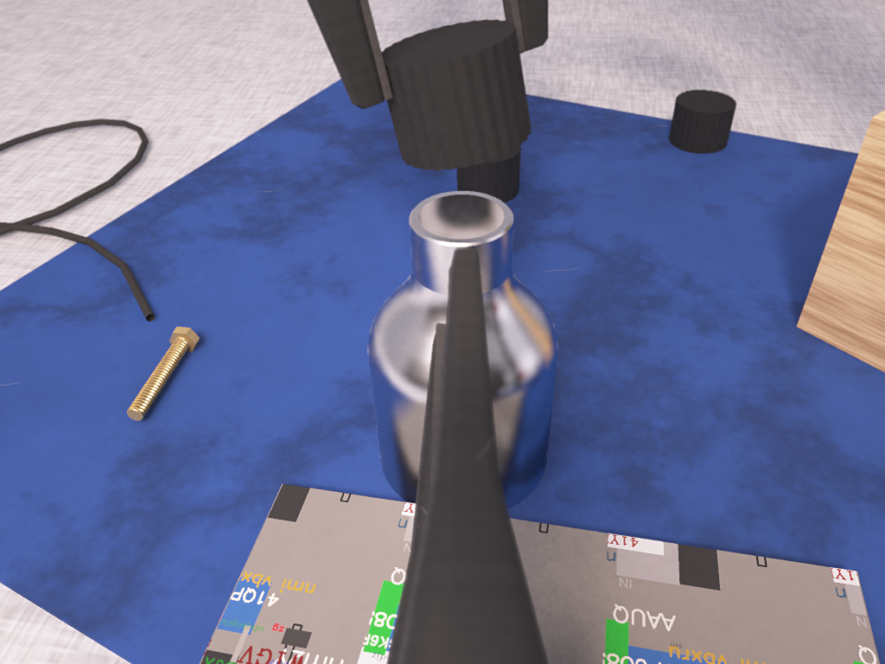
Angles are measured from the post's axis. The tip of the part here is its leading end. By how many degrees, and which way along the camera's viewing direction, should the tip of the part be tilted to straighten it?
5° away from the camera

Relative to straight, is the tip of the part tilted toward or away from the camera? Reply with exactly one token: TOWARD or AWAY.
TOWARD

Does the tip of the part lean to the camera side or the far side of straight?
It leans to the camera side, by 5°.

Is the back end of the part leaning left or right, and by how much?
Left, 11°

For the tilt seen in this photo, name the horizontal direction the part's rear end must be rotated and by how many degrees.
Right, 11°

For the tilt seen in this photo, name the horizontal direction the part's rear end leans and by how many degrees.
Left, 11°

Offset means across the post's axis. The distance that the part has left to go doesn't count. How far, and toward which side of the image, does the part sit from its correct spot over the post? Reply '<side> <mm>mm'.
right 1.2mm

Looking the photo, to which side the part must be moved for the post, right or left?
Left

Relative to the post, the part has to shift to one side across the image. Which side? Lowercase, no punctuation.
left
